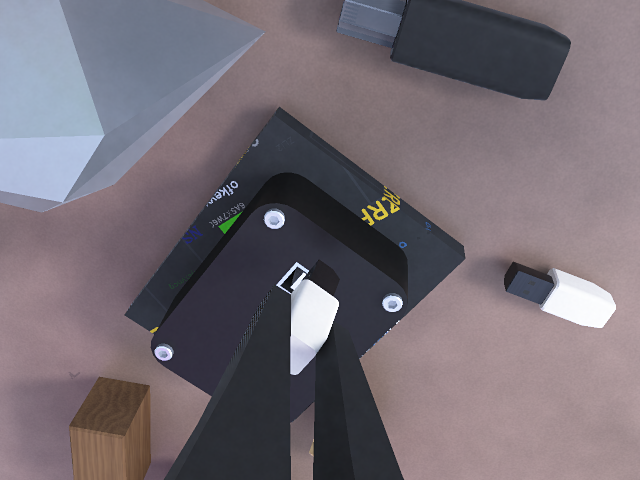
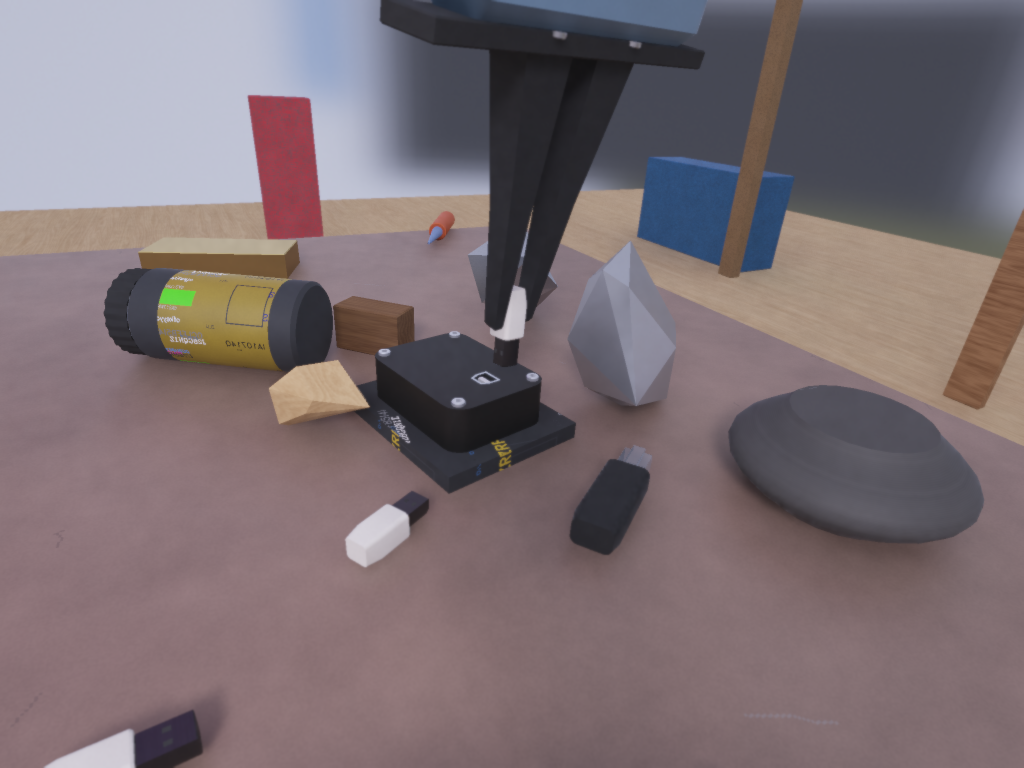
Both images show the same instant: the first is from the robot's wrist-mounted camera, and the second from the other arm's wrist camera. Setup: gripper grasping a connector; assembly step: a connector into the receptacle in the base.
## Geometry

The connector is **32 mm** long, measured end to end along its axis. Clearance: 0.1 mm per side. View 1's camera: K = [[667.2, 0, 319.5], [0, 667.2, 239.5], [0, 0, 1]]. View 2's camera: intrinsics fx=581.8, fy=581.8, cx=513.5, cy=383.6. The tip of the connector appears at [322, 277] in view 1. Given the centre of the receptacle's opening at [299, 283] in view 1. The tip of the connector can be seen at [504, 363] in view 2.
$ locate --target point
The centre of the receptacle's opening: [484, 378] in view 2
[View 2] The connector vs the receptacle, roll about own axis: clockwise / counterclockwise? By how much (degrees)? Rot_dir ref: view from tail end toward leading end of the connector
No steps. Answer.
Counterclockwise, 3°
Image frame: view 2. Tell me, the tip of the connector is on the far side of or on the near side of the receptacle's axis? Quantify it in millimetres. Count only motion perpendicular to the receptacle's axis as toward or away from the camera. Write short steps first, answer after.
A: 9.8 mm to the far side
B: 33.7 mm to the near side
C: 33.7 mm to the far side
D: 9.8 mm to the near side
View 2: leading end at [504, 363], receptacle at [484, 378]
View 1: leading end at [322, 277], receptacle at [299, 283]
Let g be the gap along the axis, d the offset away from view 2's camera, and s the offset to the right in view 2
s ≈ 8.0 mm
In view 2 it looks 6.3 mm out along the axis: 0.89 g + 0.45 d - 0.01 s = 6.3
In view 1 it looks 5.1 mm across the axis (right is positive): -0.89 d - 0.45 s = 5.1
Solving: g = 12.1 mm, d = -9.8 mm
So: D
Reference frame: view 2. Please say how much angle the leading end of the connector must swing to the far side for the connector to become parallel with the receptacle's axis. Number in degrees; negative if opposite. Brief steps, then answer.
Leading end at [504, 363]
20 mm back along its center line: [508, 316]
If it were straight, that would be at [506, 318]
The difference has a component of 1.7 px to the far side
At about 0.88 px/mm, that's 1.7 / 0.88 = 1.9 mm
Its tail end leans asin(1.9 / 20) = 5° that way, so its leading end points to the near side
So: 5
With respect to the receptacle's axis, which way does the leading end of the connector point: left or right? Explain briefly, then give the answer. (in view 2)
Leading end at [504, 363]
20 mm back along its center line: [508, 316]
If it were straight, that would be at [506, 318]
The difference has a component of 2.1 px right
At about 2.51 px/mm, that's 2.1 / 2.51 = 0.8 mm
Its tail end leans asin(0.8 / 20) = 2° that way, so its leading end points left
So: Left
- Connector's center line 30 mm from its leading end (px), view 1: [292, 348]
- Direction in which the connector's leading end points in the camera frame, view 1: [0.22, -0.46, 0.86]
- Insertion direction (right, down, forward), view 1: [0.12, -0.48, 0.87]
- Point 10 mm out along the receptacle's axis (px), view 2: [485, 357]
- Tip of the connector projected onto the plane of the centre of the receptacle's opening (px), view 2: [502, 389]
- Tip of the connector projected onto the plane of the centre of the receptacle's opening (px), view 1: [327, 253]
